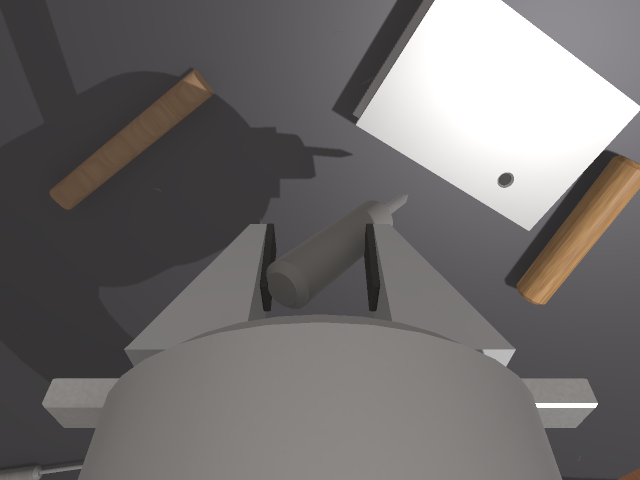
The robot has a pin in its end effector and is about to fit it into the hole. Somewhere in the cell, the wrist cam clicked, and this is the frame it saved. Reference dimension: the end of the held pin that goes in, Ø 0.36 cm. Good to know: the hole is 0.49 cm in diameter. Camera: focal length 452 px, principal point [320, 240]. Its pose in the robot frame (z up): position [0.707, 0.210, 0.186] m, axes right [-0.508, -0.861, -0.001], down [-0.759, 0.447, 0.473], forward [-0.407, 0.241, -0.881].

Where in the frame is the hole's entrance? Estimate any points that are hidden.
[505, 180]
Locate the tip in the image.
[407, 194]
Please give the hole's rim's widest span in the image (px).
13 px
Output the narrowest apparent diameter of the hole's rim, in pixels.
11 px
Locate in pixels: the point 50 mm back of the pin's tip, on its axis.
[334, 249]
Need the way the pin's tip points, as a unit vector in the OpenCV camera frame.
[0.54, -0.37, 0.75]
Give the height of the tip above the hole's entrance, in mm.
19.3 mm
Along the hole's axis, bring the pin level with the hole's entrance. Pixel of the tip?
[399, 175]
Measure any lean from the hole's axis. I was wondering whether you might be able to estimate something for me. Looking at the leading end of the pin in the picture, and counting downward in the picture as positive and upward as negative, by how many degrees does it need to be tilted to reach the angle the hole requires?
-1.7°
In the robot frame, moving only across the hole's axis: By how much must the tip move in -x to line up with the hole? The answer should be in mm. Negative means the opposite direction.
22.8
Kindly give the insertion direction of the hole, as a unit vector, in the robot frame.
[0.00, 0.00, -1.00]
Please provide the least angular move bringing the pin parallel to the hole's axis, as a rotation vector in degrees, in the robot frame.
[27, -18, 0]
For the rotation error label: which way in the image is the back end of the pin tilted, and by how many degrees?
Left, 32.7°
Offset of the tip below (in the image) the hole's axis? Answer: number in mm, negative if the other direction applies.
-1.9
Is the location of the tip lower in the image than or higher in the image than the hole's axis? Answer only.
Higher
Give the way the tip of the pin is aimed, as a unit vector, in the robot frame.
[-0.30, -0.45, -0.84]
